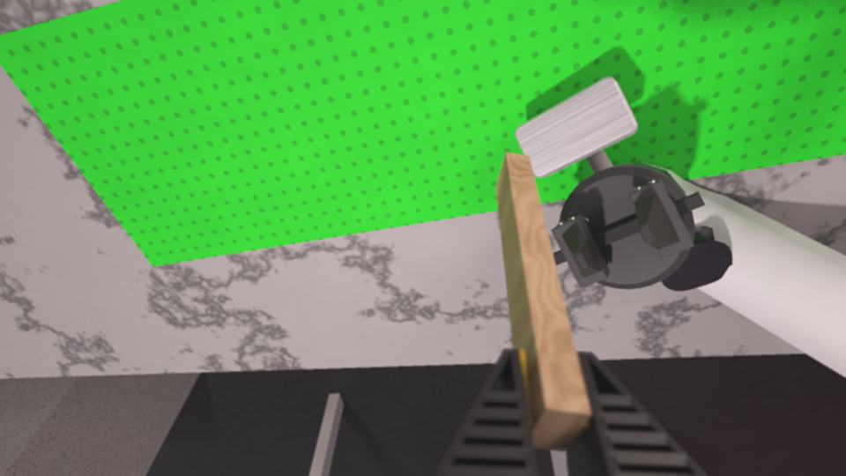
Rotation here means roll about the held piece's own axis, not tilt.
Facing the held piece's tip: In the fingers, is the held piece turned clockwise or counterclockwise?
counterclockwise
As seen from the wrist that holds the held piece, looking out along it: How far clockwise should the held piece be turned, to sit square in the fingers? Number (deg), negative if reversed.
-7
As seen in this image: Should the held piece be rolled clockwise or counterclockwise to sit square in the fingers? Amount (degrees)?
7 deg counterclockwise
